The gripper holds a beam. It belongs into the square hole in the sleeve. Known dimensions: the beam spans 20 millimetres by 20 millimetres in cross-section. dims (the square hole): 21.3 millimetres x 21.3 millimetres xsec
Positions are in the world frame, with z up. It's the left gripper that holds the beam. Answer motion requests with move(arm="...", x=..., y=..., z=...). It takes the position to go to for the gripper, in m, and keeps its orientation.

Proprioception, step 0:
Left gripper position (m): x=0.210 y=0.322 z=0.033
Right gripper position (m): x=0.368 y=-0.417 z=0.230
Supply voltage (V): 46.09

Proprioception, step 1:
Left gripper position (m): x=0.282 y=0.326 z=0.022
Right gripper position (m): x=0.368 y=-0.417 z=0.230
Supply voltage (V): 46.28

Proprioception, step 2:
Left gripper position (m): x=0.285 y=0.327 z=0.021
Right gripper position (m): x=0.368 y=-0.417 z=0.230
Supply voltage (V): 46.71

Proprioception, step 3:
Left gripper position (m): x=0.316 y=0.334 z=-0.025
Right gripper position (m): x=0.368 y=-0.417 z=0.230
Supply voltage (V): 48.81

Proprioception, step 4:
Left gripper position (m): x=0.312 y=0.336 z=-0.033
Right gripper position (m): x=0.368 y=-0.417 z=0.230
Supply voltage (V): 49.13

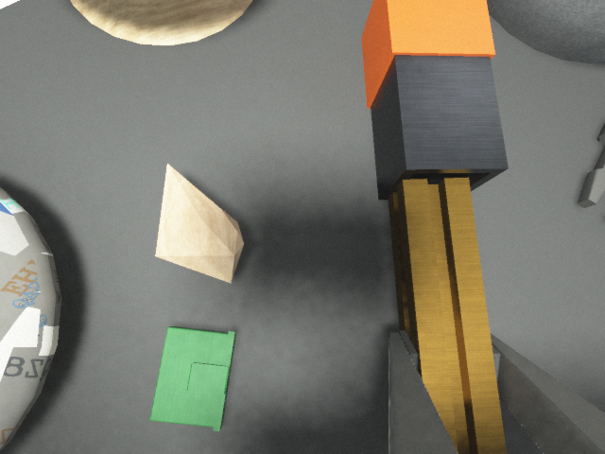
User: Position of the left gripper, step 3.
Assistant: x=0.316 y=0.334 z=-0.025
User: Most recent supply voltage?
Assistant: 49.13 V
